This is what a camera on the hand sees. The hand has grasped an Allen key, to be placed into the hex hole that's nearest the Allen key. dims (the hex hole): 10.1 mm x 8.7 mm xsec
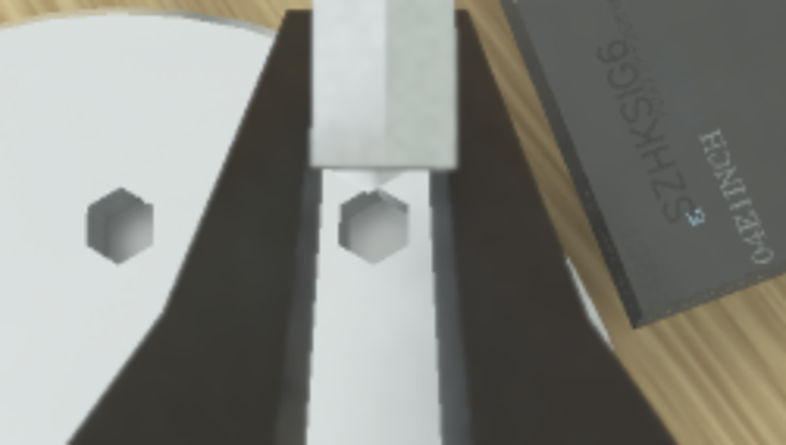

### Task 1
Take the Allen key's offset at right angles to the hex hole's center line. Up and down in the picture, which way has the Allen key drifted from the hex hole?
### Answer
Up
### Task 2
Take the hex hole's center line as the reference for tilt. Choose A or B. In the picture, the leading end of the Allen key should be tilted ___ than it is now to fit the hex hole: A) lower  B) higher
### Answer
A
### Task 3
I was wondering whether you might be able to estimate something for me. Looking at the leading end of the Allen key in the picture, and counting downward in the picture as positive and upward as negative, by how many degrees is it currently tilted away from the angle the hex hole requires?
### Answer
-8°
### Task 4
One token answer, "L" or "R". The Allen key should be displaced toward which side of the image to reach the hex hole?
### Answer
L
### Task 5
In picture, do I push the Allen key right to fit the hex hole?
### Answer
No
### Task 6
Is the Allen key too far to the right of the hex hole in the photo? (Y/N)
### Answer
Y
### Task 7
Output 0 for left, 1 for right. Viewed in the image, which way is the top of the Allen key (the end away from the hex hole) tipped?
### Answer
1
